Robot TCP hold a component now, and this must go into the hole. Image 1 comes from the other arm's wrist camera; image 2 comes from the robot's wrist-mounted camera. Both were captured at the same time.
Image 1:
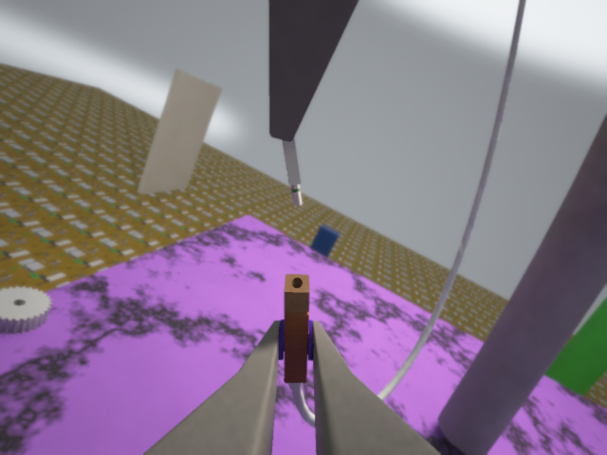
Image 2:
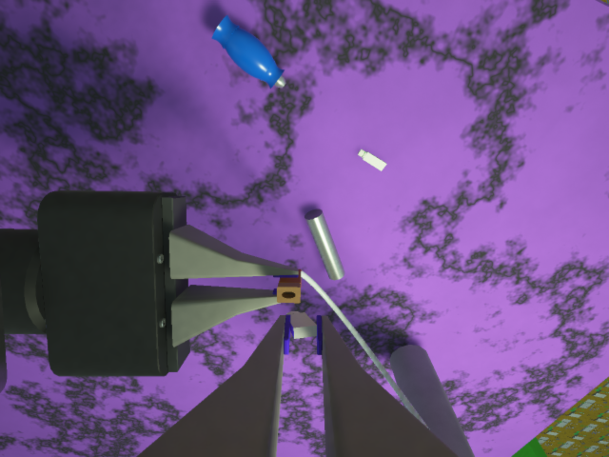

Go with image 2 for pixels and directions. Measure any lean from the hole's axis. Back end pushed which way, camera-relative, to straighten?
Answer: Away from the camera.
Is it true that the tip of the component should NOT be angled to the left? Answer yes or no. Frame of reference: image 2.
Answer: yes
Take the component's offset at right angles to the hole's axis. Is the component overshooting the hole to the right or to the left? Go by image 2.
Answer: right
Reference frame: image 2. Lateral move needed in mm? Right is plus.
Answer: -3 mm
